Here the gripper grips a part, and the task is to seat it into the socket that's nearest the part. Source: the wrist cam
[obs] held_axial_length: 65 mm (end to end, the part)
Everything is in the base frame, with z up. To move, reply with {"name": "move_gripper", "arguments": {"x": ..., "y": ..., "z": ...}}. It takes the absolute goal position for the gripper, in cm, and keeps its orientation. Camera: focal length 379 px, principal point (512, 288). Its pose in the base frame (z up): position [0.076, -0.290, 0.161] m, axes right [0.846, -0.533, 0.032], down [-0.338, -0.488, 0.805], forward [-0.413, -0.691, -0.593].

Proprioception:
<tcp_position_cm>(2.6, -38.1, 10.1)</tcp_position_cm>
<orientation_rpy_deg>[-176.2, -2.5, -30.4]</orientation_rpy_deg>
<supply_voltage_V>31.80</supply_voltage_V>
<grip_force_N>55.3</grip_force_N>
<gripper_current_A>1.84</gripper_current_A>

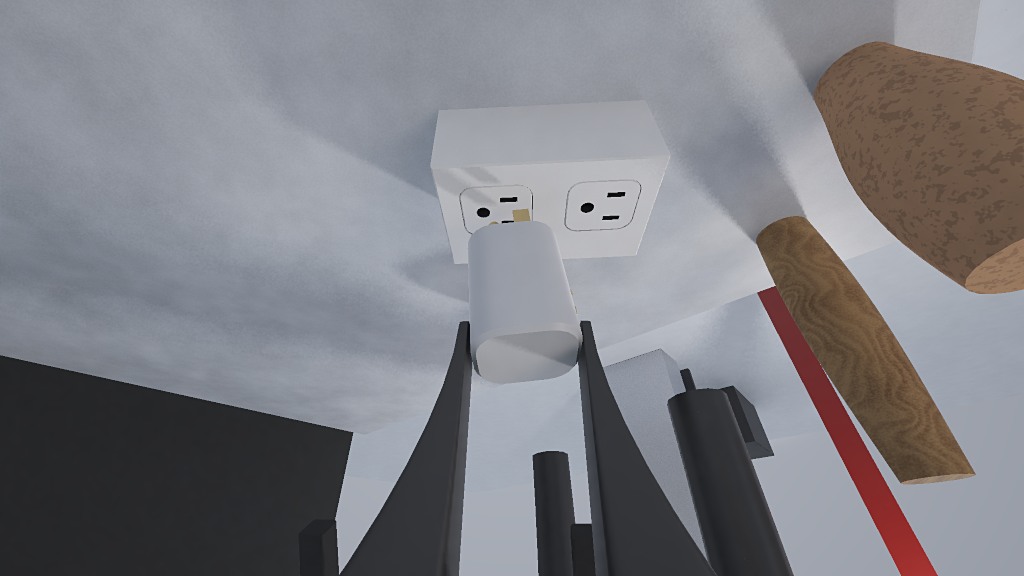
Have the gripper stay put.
{"name": "move_gripper", "arguments": {"x": 2.6, "y": -38.1, "z": 10.1}}
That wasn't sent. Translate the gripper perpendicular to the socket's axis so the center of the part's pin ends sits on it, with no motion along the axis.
{"name": "move_gripper", "arguments": {"x": 2.2, "y": -37.8, "z": 10.1}}
